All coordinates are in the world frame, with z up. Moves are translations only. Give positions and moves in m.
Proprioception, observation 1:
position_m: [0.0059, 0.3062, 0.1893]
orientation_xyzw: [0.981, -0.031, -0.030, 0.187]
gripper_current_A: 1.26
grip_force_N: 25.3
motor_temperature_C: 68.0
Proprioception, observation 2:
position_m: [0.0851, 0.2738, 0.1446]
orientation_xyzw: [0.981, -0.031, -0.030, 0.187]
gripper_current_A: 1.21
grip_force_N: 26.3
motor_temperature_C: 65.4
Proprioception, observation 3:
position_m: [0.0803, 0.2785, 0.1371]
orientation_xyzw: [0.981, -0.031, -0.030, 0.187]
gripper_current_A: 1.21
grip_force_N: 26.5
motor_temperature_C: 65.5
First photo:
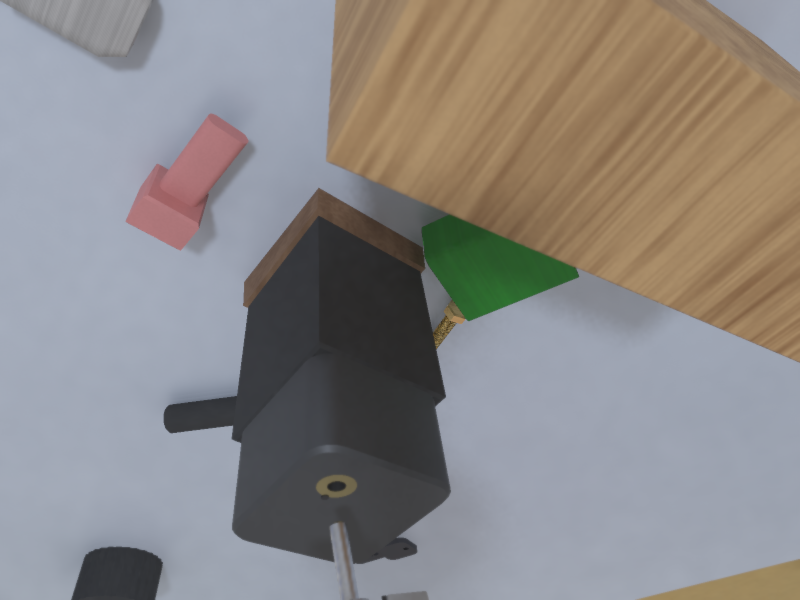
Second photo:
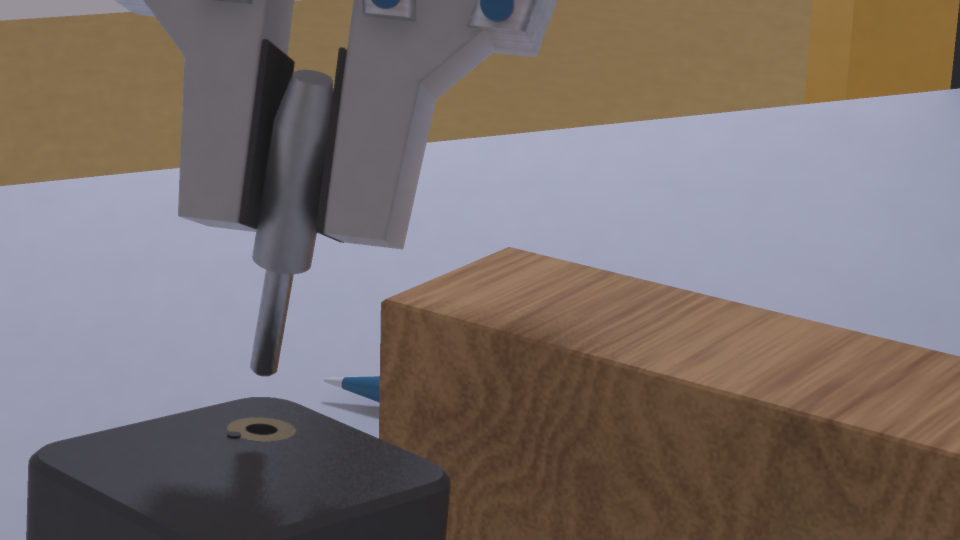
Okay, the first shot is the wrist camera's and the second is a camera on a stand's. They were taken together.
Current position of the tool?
[0.0803, 0.2785, 0.1371]
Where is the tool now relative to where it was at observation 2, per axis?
[-0.0048, 0.0047, -0.0075]
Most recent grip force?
26.5 N
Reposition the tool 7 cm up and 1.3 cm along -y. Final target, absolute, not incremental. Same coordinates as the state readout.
[0.0803, 0.2655, 0.2071]
